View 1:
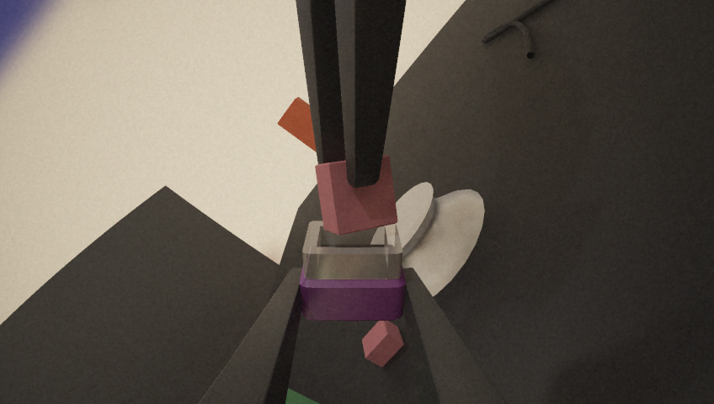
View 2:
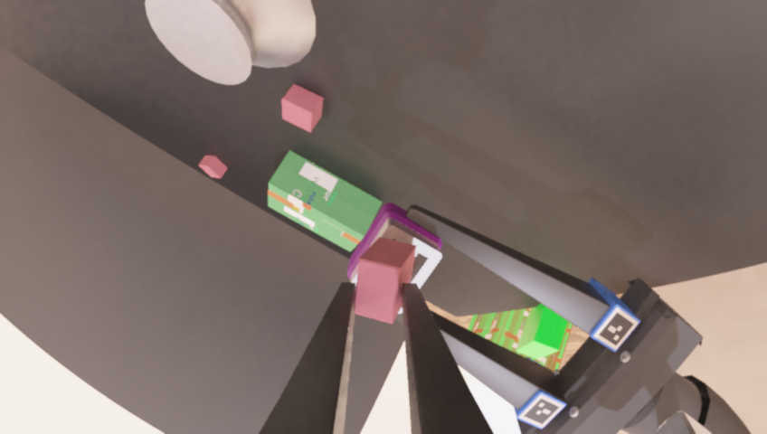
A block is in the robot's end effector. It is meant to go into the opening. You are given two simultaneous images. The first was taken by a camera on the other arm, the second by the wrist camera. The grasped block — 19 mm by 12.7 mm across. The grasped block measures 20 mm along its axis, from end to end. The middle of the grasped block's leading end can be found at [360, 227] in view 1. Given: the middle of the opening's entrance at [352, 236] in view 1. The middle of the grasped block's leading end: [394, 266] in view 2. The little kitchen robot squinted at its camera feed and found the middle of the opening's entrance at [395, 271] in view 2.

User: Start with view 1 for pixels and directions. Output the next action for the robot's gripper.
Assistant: Swing the block's back end 8° right and 16° to the near side, pivoting on its leading end. Twist it 24° clockwise, as seen from its back end. Move the block 2.4 mm left and 1.9 mm to the near side. Then push it straight in.
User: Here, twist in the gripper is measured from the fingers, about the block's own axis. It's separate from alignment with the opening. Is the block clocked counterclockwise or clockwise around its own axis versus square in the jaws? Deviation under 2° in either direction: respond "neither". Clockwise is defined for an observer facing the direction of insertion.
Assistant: Clockwise
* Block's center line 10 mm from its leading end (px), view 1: [356, 194]
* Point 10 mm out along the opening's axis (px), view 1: [352, 205]
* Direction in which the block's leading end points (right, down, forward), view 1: [0.14, 0.98, 0.11]
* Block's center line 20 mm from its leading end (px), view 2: [376, 291]
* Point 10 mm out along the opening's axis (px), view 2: [396, 285]
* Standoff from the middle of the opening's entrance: 2.0 mm
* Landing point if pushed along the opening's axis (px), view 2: [394, 263]
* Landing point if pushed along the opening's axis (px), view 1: [360, 233]
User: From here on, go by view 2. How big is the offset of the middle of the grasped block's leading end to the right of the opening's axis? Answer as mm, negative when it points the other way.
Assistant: -0.1
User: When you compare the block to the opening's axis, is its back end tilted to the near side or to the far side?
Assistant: Near side
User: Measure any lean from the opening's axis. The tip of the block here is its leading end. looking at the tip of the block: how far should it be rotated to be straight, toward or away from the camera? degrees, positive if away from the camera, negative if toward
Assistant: -3°
